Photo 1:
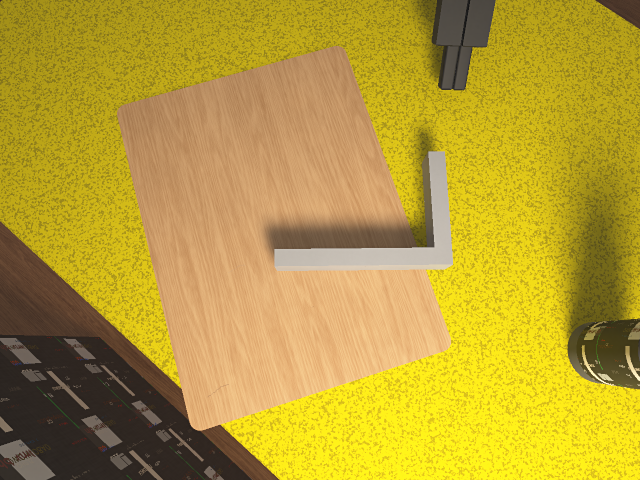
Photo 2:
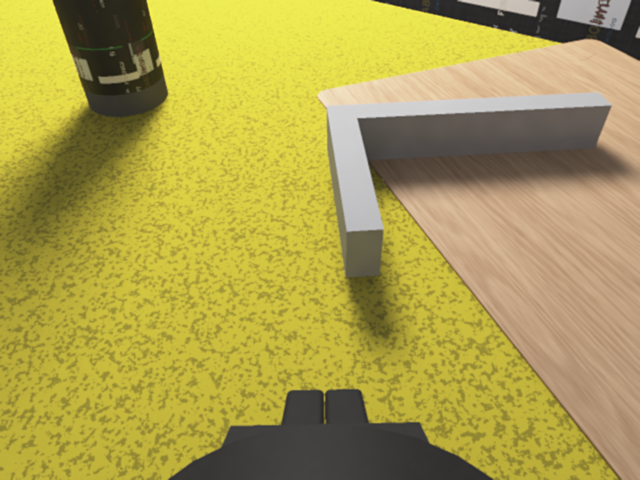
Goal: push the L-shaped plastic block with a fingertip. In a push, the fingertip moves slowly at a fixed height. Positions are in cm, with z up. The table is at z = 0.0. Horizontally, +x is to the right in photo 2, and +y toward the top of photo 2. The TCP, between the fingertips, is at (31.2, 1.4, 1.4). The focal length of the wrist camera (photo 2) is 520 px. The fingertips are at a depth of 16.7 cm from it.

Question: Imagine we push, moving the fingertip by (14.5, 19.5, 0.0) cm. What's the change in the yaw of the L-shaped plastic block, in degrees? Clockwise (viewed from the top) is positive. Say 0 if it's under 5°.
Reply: -13
